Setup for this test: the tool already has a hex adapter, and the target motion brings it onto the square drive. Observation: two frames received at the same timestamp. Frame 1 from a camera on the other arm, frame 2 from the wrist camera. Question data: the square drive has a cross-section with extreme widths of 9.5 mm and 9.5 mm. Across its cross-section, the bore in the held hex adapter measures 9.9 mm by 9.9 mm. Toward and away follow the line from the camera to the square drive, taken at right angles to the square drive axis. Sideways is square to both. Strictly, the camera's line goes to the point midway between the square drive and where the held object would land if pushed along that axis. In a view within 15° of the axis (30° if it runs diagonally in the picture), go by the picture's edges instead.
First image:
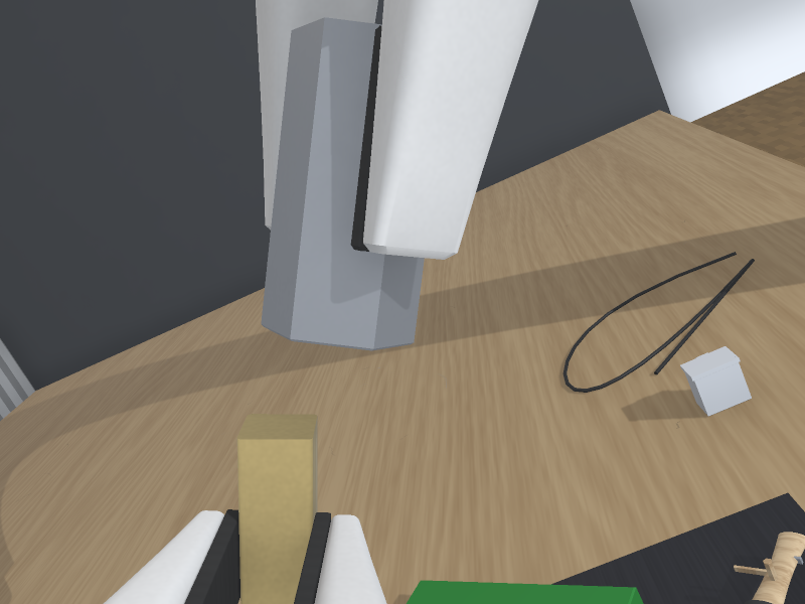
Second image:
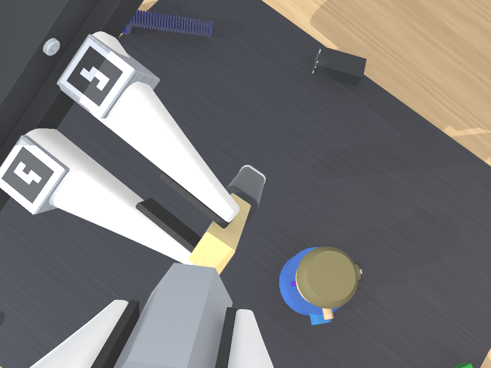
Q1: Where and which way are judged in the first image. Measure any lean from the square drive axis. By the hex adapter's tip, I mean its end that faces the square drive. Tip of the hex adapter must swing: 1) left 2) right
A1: 2
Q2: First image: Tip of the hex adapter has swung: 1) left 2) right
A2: 1
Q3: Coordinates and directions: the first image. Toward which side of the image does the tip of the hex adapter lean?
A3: Left
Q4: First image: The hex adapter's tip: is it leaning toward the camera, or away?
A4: toward
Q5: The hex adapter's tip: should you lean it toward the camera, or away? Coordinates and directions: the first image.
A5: away
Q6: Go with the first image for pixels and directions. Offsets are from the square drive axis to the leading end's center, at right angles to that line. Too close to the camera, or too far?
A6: Too far.
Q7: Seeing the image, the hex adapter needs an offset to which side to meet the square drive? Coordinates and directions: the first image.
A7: The left
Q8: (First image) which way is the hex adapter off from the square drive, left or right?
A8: right
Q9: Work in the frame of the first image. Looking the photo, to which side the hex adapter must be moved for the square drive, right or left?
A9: Left
